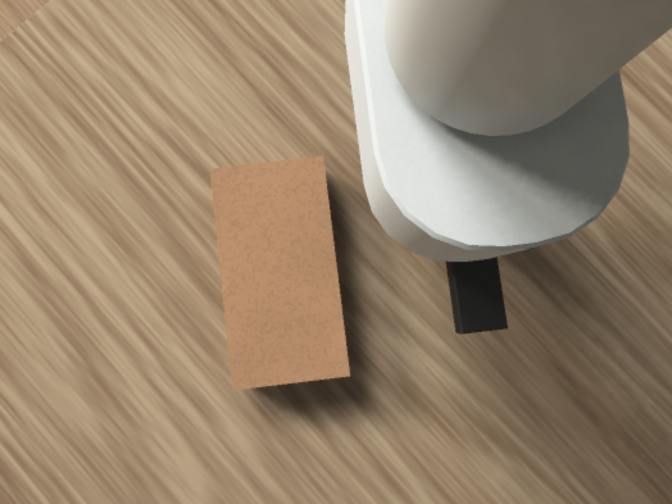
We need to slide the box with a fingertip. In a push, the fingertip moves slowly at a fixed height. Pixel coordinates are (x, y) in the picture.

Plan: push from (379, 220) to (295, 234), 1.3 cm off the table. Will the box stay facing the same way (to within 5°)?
No
